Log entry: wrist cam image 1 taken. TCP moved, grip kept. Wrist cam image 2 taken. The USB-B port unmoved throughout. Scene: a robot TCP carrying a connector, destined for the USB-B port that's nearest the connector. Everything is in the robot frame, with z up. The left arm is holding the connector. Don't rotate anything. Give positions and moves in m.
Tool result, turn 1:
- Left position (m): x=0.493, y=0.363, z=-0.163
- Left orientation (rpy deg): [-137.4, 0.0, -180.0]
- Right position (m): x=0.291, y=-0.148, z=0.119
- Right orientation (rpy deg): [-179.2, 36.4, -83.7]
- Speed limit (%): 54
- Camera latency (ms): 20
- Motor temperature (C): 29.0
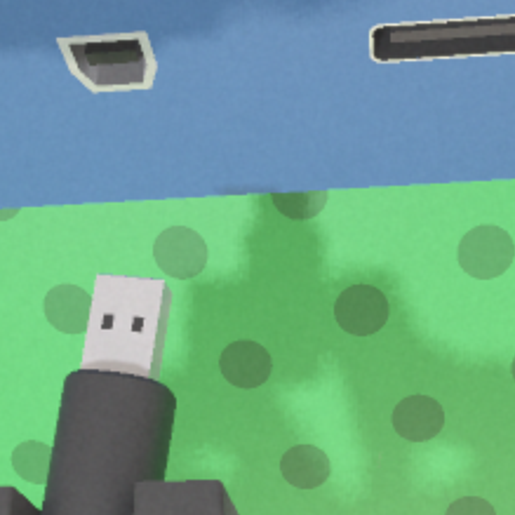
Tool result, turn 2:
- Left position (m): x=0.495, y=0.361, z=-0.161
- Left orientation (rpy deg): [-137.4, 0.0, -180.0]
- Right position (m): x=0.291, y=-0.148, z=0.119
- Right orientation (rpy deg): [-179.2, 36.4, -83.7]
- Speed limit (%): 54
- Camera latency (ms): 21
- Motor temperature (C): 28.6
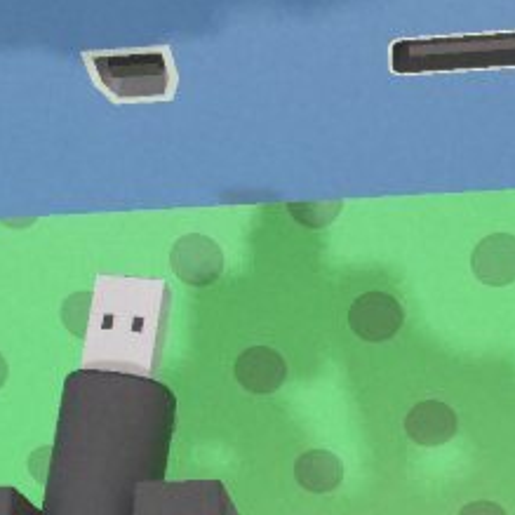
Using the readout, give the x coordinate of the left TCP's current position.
0.495
